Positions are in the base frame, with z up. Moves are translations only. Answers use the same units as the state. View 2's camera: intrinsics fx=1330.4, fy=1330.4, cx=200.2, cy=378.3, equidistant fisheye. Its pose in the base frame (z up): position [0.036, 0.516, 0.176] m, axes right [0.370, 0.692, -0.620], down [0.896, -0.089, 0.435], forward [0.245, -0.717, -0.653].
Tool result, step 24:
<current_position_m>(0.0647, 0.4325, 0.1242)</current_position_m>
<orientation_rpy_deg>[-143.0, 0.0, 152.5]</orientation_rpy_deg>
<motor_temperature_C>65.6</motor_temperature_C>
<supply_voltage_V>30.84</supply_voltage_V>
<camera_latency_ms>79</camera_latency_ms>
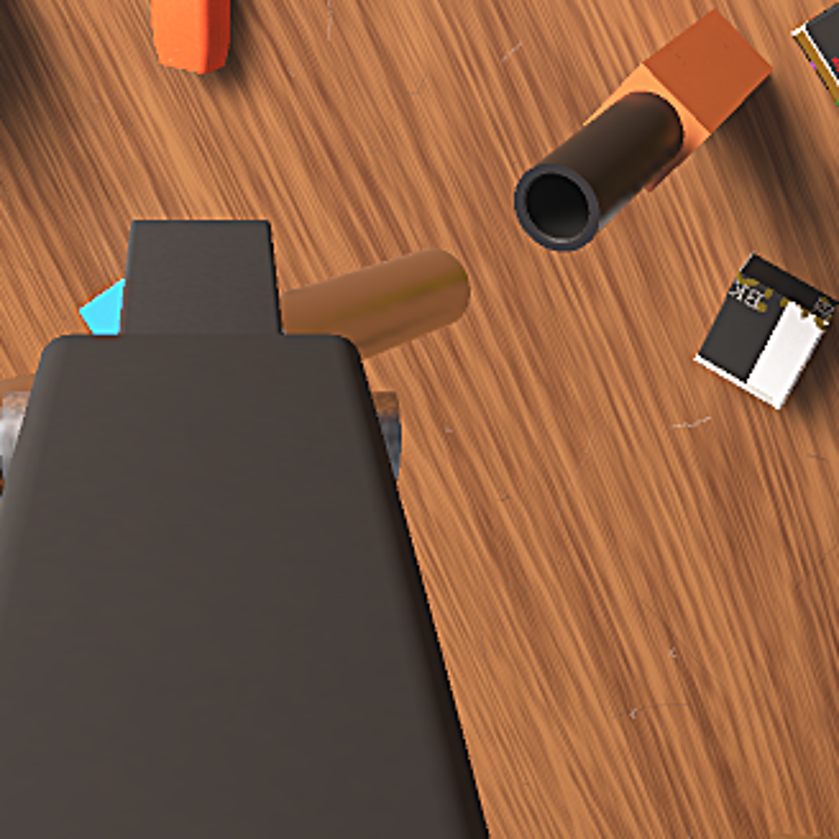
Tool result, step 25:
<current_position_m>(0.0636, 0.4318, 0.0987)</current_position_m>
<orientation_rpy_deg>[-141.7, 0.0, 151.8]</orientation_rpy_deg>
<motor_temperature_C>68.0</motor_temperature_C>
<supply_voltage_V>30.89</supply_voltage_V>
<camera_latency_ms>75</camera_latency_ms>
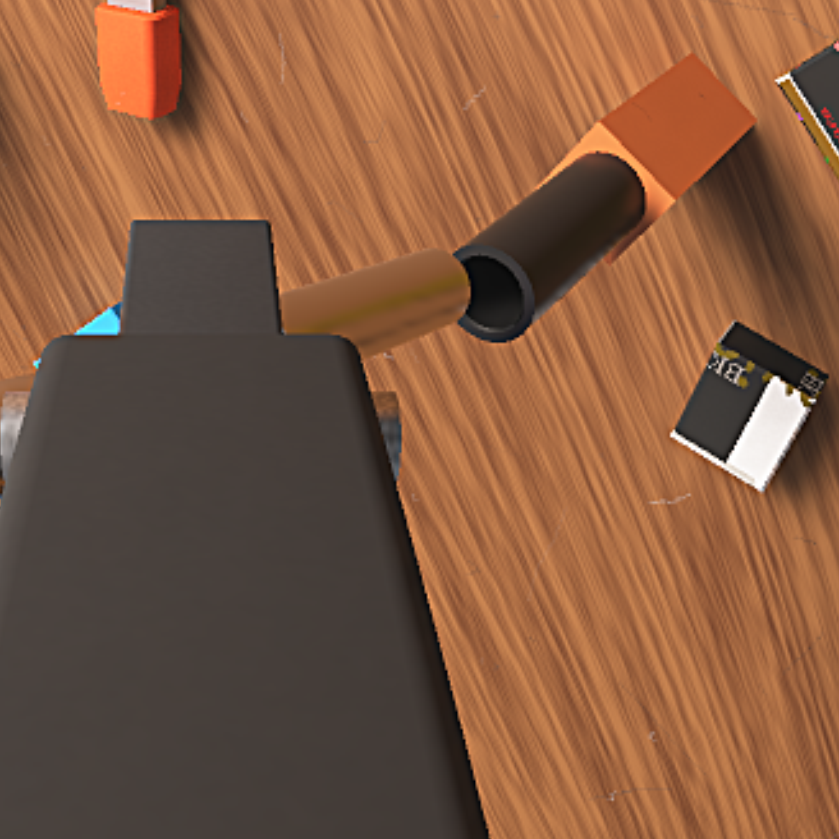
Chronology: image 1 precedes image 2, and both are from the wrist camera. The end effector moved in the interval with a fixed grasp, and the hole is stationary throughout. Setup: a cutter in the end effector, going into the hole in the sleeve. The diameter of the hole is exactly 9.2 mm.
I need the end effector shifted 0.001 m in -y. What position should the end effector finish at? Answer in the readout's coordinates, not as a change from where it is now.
(0.0636, 0.4308, 0.0987)
